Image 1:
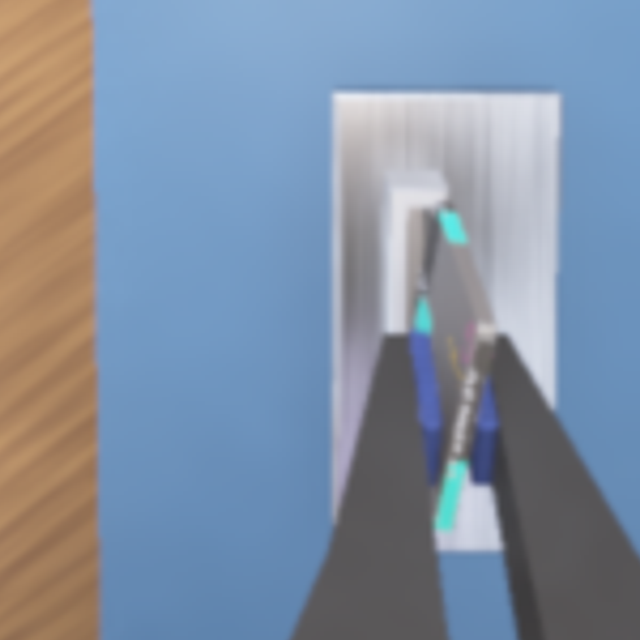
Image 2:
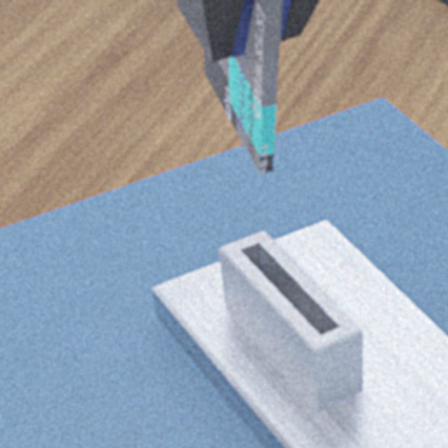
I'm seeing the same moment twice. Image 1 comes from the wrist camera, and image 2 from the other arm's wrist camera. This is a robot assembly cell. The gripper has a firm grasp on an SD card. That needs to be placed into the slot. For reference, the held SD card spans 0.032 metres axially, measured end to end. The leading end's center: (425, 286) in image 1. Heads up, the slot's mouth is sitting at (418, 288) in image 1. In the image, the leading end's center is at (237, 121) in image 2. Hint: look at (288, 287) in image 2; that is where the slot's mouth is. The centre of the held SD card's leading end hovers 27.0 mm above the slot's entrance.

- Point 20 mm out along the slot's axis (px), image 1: (434, 335)
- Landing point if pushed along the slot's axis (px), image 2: (249, 261)
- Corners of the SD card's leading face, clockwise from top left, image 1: (435, 199), (451, 201), (416, 369), (400, 367)

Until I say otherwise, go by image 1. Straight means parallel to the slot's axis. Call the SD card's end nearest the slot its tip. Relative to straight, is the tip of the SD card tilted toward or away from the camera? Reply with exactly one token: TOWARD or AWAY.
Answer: TOWARD
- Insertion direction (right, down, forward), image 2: [-0.05, 0.69, 0.73]
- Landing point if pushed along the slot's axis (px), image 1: (405, 230)

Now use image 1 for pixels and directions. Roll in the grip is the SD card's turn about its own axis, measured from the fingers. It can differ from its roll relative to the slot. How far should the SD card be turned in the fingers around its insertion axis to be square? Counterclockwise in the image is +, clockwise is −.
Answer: 9°

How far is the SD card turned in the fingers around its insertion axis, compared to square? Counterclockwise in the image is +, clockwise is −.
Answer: -9°
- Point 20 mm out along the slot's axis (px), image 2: (282, 186)

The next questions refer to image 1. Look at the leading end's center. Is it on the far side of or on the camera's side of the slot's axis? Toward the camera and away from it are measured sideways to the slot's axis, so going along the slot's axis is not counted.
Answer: Camera's side

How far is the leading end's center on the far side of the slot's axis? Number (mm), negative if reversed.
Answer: -9
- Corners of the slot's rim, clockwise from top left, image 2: (239, 249), (259, 241), (341, 327), (320, 336)
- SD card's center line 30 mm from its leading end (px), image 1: (462, 419)

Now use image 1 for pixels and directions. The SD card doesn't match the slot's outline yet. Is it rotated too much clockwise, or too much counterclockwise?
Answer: It's rotated too much clockwise.
